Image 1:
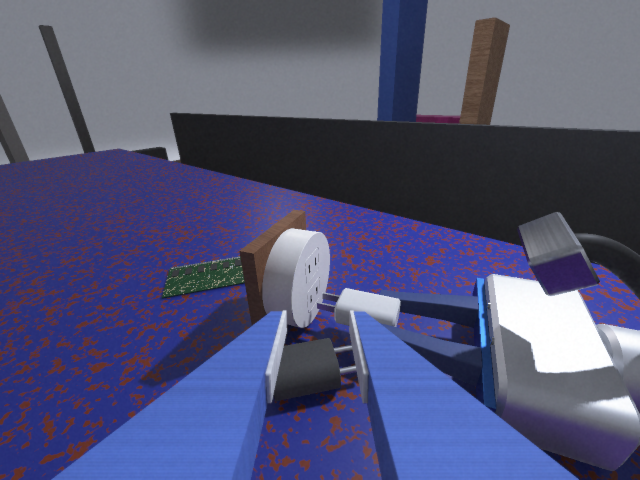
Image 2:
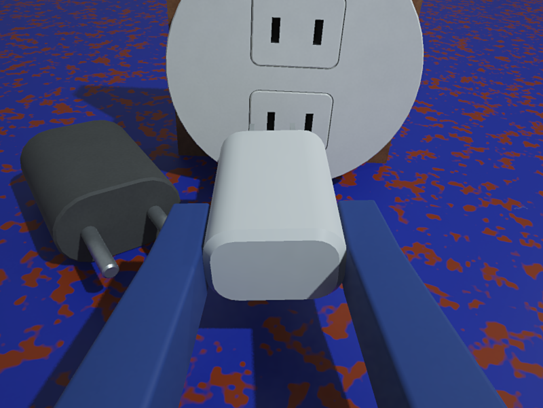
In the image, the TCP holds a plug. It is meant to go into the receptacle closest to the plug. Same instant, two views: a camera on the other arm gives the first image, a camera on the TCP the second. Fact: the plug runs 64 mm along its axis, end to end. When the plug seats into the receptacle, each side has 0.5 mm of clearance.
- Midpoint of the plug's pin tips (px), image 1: (319, 300)
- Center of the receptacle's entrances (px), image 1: (314, 294)
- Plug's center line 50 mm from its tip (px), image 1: (379, 313)
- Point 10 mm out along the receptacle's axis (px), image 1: (324, 297)
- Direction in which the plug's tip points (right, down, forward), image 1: [-0.93, -0.14, 0.35]
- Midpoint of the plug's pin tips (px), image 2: (272, 131)
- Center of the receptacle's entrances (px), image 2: (289, 122)
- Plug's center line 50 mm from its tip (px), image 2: (274, 229)
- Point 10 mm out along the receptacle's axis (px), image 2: (291, 136)
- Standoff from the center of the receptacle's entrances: 7.8 mm
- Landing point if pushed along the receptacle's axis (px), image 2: (272, 121)
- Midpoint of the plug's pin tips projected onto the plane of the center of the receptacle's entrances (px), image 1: (311, 298)
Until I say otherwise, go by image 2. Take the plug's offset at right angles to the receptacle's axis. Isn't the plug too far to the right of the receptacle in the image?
No
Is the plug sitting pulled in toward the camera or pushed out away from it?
Pulled in toward the camera, 0.9 mm.
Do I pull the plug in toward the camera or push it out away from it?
Push it out away from the camera, 0.9 mm.
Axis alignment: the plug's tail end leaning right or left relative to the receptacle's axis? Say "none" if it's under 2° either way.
none
